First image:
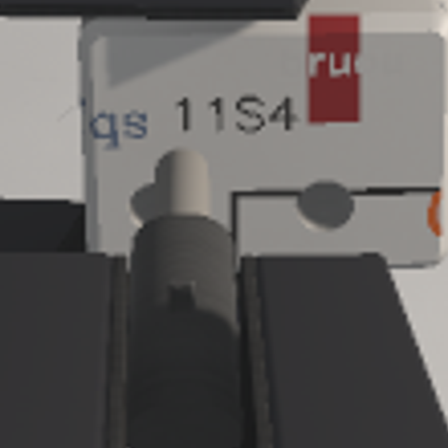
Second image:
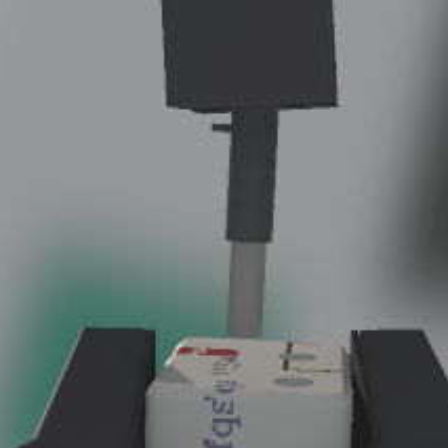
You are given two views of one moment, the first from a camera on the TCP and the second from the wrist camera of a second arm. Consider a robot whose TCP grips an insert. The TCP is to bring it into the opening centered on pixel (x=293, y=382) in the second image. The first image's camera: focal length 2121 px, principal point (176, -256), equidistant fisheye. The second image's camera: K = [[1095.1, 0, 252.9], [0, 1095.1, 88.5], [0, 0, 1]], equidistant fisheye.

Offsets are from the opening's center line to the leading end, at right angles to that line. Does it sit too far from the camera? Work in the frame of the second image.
Yes.

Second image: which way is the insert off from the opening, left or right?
left
